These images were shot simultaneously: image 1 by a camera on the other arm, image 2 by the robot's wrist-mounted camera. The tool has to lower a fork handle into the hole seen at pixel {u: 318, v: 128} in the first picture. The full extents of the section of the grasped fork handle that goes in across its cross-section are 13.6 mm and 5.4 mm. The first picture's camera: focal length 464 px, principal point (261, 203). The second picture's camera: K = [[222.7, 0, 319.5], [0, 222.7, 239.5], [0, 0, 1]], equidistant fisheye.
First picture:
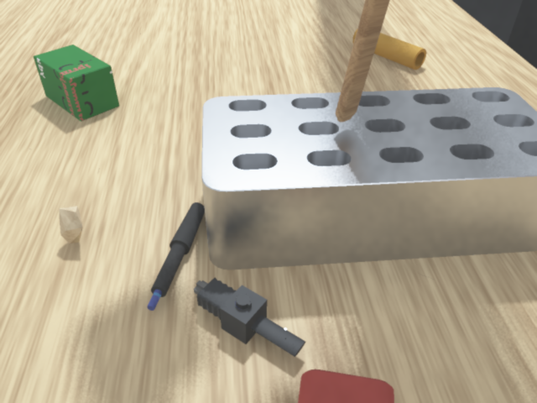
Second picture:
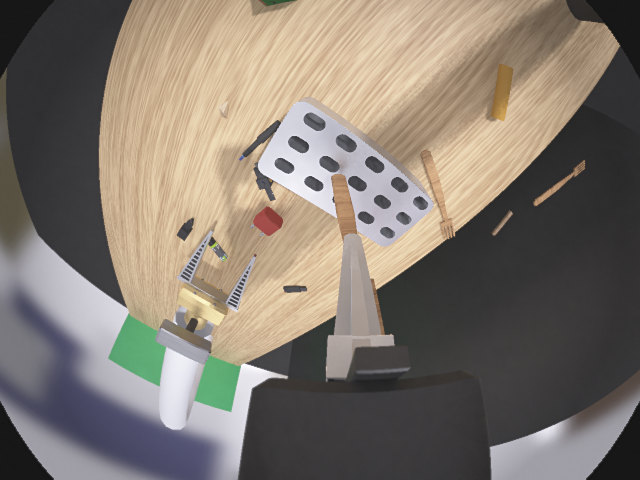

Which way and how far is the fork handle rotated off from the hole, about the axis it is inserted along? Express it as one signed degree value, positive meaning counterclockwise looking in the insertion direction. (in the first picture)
+37°
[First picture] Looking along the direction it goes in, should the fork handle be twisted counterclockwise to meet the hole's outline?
No.
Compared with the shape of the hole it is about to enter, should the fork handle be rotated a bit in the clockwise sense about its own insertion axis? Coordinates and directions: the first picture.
Yes
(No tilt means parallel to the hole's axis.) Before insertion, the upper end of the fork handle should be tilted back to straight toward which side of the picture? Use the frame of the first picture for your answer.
Left
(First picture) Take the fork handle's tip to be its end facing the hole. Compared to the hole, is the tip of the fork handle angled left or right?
Left.
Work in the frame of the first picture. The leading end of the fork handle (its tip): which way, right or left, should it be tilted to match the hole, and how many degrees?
Right, 7°
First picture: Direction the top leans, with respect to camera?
Away from the camera.
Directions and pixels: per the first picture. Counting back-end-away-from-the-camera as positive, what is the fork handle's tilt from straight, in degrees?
2 degrees
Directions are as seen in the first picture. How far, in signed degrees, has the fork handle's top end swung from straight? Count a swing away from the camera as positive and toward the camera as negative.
+2°
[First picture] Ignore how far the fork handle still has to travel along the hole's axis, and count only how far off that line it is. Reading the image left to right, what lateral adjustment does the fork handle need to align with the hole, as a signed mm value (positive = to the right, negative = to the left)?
-11.9 mm
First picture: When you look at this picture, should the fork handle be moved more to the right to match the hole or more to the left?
left
